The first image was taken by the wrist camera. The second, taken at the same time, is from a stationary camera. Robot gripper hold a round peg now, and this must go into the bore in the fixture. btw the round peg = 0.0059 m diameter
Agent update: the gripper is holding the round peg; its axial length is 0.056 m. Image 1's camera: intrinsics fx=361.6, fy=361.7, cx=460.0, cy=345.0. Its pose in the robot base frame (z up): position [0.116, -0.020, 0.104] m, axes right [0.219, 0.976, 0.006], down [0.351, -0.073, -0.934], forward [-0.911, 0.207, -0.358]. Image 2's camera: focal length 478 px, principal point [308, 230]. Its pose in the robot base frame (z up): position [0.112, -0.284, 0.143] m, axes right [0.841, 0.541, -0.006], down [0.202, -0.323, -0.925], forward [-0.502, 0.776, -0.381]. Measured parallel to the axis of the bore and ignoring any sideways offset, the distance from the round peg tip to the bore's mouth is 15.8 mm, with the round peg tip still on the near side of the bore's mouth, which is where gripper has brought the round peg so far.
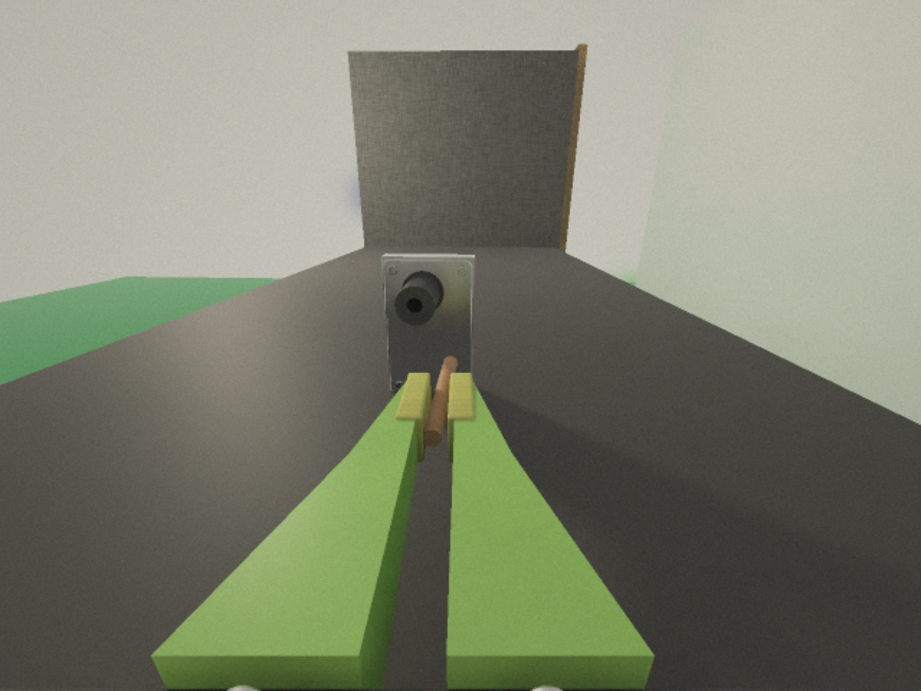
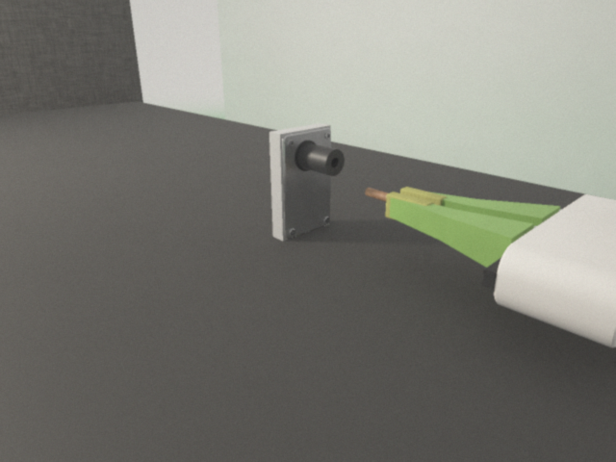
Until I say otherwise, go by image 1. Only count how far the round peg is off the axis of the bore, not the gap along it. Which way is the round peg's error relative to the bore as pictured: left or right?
Right
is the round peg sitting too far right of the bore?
yes
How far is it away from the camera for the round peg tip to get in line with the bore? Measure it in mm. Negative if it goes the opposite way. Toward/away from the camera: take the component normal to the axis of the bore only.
-14.4
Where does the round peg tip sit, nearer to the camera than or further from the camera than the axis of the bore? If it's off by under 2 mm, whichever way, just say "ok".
further
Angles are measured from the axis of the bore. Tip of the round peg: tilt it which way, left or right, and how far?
2° to the left
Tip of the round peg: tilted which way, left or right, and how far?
2° to the right
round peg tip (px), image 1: [450, 362]
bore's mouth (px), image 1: [414, 306]
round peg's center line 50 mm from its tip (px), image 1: [434, 427]
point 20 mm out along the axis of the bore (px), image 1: [407, 318]
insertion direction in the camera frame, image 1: [0.03, -0.36, 0.93]
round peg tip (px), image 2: [368, 191]
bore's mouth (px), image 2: [335, 162]
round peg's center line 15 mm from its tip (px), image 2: [384, 196]
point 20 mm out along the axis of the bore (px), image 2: [357, 168]
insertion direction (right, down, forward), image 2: [-0.68, -0.28, 0.68]
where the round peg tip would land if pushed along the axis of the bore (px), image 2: [351, 186]
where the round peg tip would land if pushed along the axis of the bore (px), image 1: [452, 349]
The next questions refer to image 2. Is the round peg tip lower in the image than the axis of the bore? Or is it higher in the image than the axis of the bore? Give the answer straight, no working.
lower
